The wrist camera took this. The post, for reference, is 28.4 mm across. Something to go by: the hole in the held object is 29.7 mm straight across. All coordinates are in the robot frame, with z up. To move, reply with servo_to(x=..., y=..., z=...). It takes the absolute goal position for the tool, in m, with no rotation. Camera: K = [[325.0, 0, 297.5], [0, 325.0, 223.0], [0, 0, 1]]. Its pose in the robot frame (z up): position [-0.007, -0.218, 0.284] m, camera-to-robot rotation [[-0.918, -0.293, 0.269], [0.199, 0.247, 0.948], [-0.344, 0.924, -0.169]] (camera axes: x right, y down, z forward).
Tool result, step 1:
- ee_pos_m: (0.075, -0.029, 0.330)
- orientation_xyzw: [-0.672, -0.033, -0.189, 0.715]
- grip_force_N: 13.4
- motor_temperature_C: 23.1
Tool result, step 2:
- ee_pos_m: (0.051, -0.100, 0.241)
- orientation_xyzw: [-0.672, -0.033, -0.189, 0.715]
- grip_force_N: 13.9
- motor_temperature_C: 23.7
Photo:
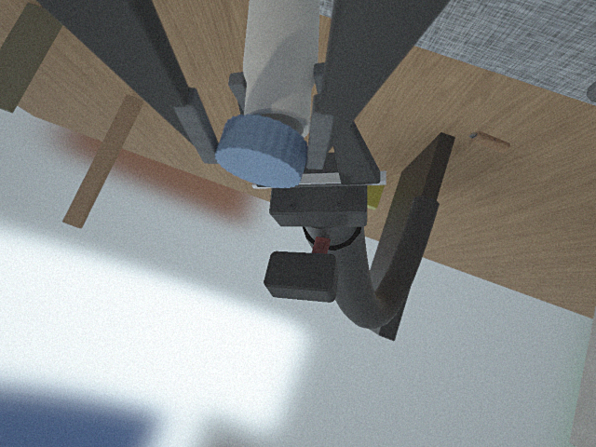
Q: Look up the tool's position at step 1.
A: (0.075, -0.029, 0.330)
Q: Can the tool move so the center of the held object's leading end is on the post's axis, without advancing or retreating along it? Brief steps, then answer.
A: Now at (0.051, -0.100, 0.241)
Move by (-0.002, 0.005, -0.001)
x: 0.051 - 0.002 = 0.049
y: -0.100 + 0.005 = -0.095
z: 0.241 - 0.001 = 0.240
So: servo_to(x=0.049, y=-0.095, z=0.240)
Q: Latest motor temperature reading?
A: 23.7 C
